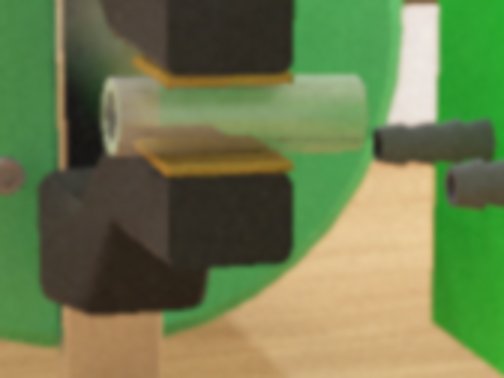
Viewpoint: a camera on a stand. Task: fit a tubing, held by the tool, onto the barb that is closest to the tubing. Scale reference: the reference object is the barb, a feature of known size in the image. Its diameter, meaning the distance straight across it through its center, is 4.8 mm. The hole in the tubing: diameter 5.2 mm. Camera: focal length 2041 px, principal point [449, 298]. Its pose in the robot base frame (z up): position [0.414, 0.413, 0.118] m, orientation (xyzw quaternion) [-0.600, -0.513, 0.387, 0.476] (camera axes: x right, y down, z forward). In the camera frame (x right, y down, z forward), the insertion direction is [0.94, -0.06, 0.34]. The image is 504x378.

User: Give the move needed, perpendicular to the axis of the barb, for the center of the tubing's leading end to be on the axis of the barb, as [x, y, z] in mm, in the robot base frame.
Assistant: [-0.1, 0.0, -3.4]

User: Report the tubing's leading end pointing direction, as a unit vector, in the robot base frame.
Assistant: [-0.19, 0.98, -0.02]
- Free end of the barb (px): [376, 145]

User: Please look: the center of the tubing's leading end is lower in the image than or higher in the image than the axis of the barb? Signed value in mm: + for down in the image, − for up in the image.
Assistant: -3.3
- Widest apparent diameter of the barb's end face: 36 px
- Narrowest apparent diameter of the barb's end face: 11 px
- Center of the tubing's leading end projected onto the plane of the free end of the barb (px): [377, 112]

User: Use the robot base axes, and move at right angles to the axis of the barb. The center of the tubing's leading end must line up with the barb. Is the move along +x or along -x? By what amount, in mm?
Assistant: 0.1 mm -x
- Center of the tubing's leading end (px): [358, 113]
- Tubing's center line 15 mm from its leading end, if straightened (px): [213, 118]
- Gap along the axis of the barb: 2.1 mm
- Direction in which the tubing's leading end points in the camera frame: [0.93, -0.04, 0.36]
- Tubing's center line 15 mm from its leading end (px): [214, 115]
